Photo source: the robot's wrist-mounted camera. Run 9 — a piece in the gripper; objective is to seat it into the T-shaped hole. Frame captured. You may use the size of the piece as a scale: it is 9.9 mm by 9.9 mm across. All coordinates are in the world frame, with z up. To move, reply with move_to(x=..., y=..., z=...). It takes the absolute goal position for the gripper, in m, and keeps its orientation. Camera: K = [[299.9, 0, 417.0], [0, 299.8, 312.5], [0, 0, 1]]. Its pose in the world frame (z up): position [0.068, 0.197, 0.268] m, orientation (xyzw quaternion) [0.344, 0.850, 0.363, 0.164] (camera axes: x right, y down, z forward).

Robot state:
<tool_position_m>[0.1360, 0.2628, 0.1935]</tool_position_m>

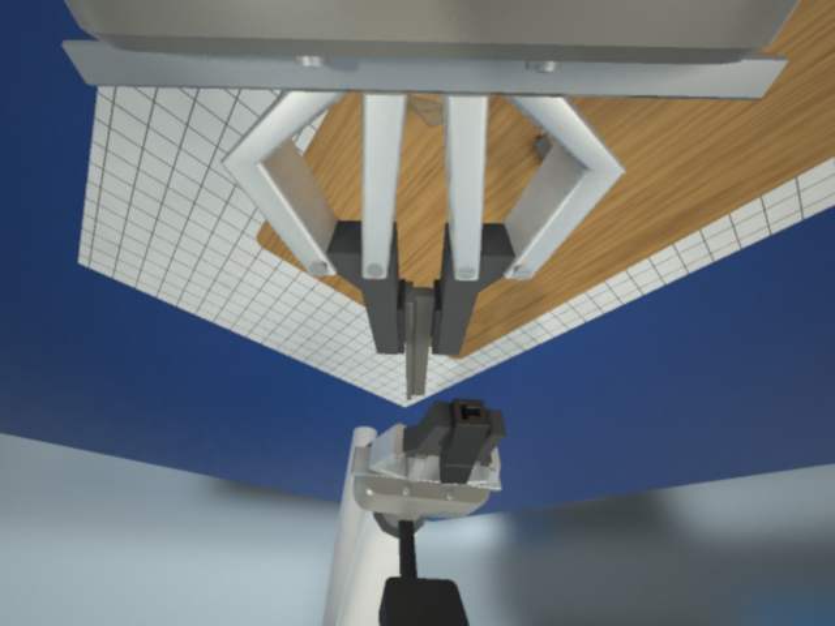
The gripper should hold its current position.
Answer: move_to(x=0.1360, y=0.2628, z=0.1935)
